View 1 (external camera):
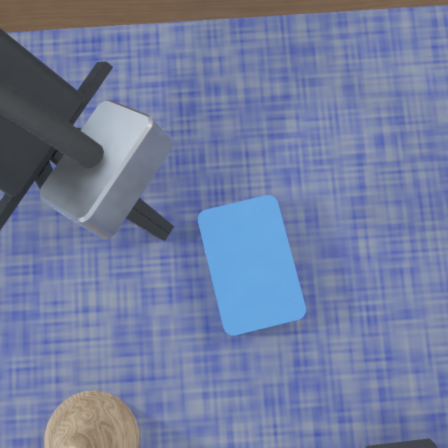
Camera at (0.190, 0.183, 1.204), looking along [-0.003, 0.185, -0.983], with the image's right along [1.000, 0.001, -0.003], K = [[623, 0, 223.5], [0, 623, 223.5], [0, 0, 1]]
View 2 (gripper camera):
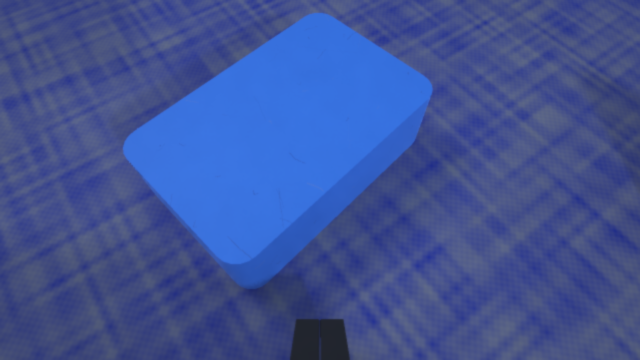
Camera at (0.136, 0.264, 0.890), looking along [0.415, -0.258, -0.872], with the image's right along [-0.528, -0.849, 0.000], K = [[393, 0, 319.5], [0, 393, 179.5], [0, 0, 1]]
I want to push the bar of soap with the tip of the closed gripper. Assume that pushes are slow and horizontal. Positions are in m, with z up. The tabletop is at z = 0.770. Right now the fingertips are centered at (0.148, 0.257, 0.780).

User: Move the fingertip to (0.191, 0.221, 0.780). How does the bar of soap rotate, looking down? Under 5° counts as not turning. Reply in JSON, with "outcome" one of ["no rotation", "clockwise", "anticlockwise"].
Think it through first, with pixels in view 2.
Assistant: The push goes from (319, 339) to (343, 158).
In view 2, it goes mostly up.
The center of mass is at (287, 138). Projected to the push's height, it's at (288, 142).
The push's line passes right of the center of mass.
Pushing up, right of the center of mass, turns it counterclockwise.
Answer: {"outcome": "anticlockwise"}

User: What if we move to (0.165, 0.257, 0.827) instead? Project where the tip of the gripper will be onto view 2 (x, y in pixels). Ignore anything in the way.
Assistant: (268, 215)

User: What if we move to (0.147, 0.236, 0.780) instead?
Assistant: (386, 296)
